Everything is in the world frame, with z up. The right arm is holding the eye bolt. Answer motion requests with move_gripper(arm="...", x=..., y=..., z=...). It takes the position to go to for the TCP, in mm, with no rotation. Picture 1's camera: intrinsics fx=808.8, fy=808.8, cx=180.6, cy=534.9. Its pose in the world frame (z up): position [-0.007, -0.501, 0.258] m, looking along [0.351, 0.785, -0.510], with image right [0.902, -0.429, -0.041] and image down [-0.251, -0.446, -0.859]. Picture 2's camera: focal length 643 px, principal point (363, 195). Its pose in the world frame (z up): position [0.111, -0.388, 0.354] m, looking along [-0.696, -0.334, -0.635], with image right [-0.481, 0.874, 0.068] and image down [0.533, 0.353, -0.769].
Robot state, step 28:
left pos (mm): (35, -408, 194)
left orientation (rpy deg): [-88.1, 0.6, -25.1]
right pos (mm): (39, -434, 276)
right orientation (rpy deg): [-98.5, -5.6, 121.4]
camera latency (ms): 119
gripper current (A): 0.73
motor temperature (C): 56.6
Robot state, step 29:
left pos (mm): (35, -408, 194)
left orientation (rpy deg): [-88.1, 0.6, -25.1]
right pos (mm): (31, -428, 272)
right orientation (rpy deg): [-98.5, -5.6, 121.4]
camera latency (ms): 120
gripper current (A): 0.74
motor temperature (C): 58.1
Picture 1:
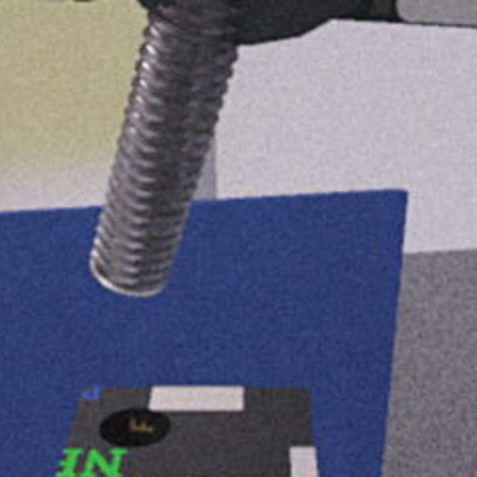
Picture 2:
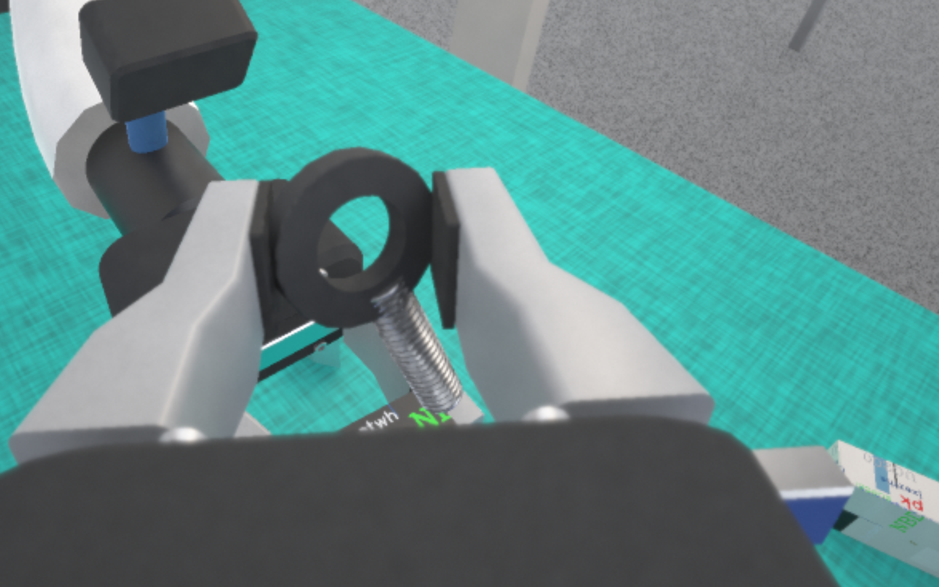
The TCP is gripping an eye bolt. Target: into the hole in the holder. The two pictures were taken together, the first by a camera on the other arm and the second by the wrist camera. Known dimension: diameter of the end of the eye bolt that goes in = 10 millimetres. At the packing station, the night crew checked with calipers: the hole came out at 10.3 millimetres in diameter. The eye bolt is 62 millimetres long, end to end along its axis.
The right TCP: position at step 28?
(39, -434, 276)
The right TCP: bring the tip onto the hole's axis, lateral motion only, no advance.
move_gripper(arm="right", x=29, y=-430, z=272)
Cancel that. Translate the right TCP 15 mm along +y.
move_gripper(arm="right", x=31, y=-413, z=272)
